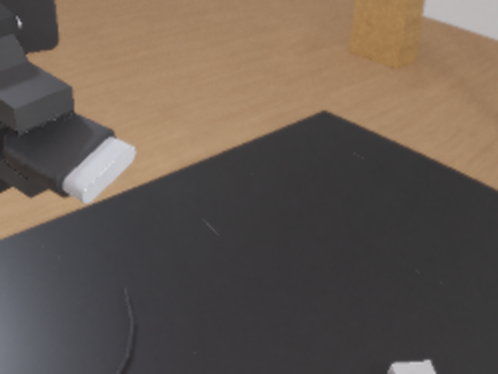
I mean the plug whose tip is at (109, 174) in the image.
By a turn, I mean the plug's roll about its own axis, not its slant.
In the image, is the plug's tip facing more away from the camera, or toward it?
Toward
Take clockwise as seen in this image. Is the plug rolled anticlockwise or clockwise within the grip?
Anticlockwise
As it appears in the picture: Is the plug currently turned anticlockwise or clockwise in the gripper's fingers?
Anticlockwise
